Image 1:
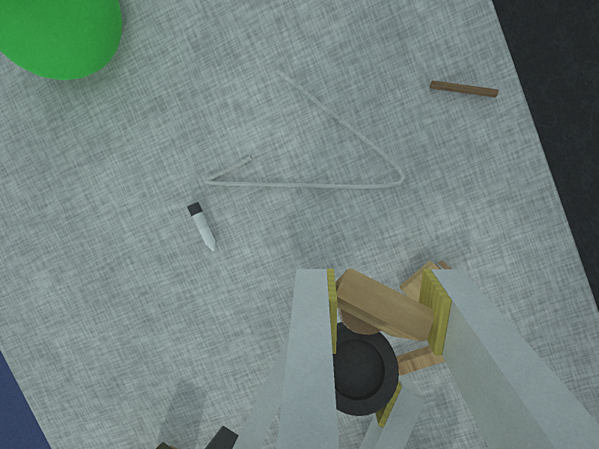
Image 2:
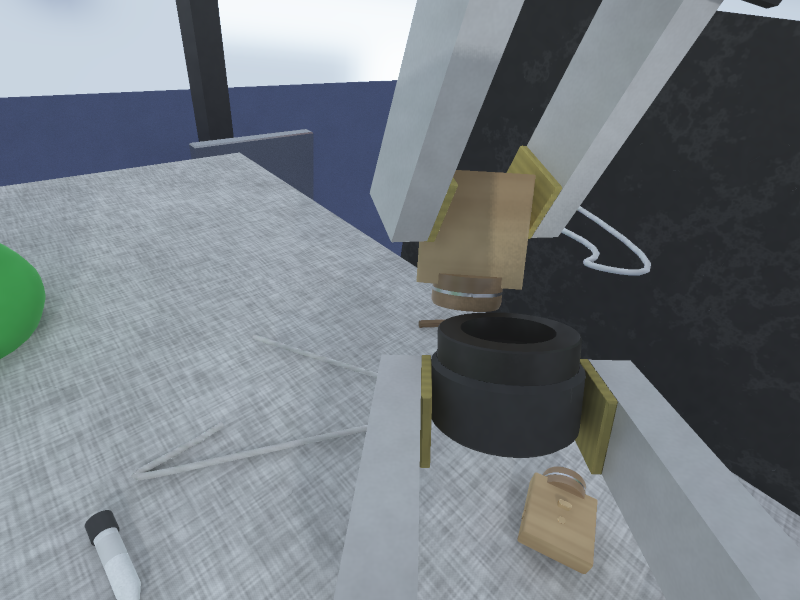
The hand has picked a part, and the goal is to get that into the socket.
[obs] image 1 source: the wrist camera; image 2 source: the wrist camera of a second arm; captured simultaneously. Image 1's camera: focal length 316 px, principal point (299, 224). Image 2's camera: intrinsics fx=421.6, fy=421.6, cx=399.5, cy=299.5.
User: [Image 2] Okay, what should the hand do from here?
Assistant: Tilt the part's rear end 2.9 deg left and 2.1 deg to the near side, pivoting on its tip. Shift the part 11.2 mm right and 20.9 mm to the near side. Then push it straight in.
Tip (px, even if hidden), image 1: (361, 308)
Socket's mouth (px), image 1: (356, 368)
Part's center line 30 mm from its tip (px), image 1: (379, 304)
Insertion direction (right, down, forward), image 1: [0.05, 0.29, 0.95]
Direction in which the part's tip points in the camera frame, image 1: [-0.01, 0.29, 0.96]
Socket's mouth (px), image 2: (507, 328)
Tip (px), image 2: (465, 304)
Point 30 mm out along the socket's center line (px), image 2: (515, 202)
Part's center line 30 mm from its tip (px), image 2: (475, 200)
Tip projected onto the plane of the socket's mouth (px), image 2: (465, 306)
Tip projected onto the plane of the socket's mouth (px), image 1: (361, 308)
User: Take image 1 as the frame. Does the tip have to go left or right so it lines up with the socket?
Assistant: Left
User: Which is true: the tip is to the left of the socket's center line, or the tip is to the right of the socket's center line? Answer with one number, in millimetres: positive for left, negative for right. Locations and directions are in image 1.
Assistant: -3.2
